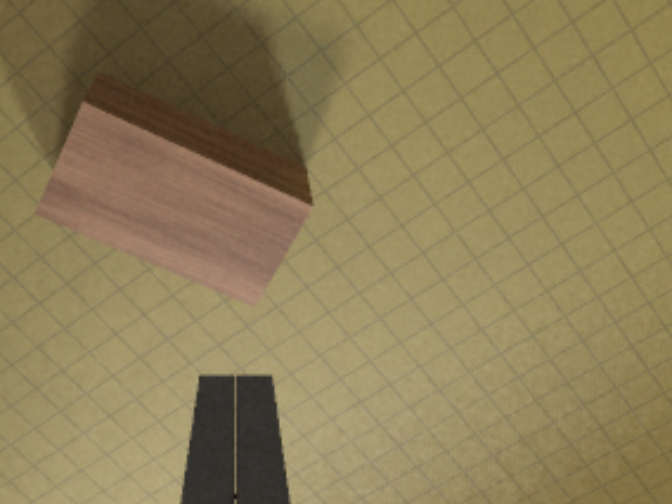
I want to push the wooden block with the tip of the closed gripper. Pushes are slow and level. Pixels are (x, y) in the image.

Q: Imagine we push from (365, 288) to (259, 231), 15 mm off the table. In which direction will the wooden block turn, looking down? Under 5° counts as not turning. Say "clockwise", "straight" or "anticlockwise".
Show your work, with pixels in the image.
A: In the image, it goes mostly left.
The center of mass is at (176, 189).
The push's line passes through the center of mass.
Pushing left, through the center of mass, slides it with almost no turn.
Answer: straight
